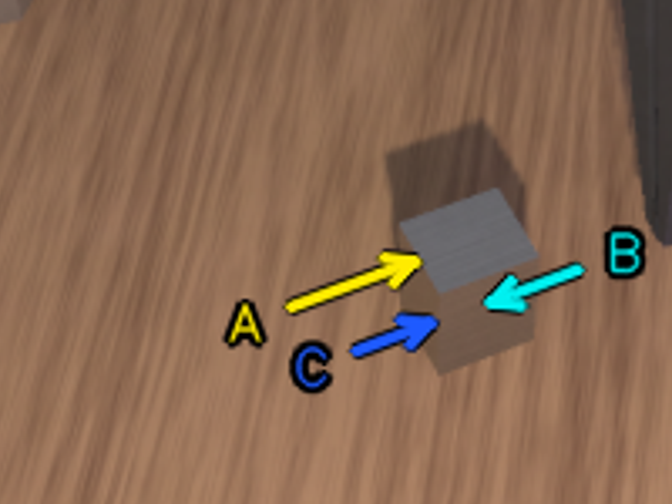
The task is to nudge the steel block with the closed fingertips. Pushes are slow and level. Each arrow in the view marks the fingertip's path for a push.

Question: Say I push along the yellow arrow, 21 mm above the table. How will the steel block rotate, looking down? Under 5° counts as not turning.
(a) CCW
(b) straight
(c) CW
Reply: c
